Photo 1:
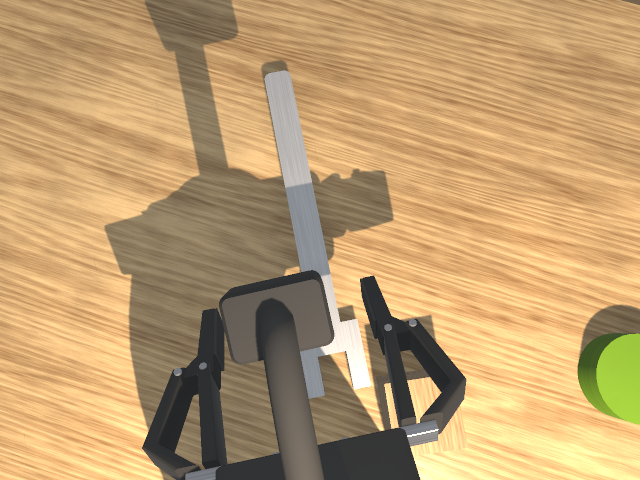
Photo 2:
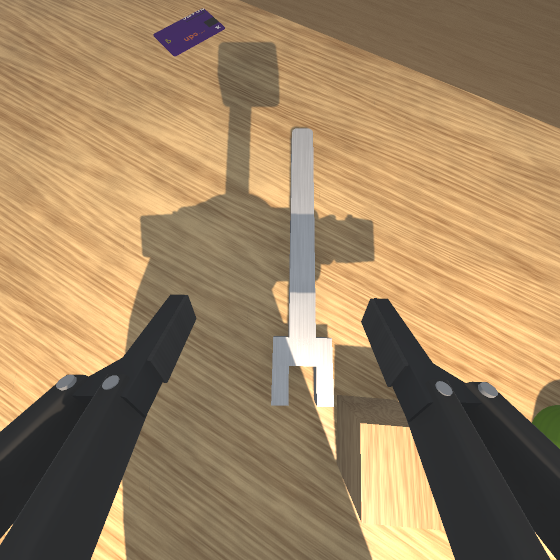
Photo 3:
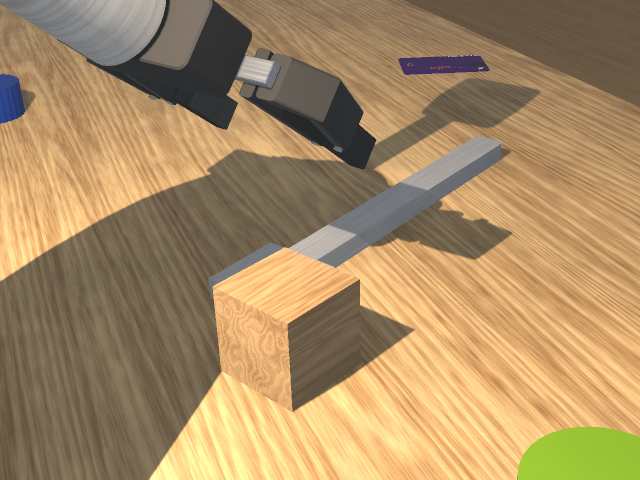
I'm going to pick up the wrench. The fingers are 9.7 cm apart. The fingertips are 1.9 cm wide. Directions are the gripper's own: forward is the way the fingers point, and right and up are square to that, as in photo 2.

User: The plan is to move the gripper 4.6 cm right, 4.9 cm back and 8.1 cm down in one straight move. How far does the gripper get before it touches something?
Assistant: About 8.0 cm

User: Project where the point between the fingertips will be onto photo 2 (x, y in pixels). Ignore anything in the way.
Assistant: (350, 461)

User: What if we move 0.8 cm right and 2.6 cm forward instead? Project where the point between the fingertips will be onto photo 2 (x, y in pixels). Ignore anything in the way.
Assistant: (291, 281)

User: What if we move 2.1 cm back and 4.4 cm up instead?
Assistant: (279, 263)

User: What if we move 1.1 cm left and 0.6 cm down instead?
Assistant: (260, 315)

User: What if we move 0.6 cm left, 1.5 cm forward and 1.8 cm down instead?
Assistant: (269, 311)
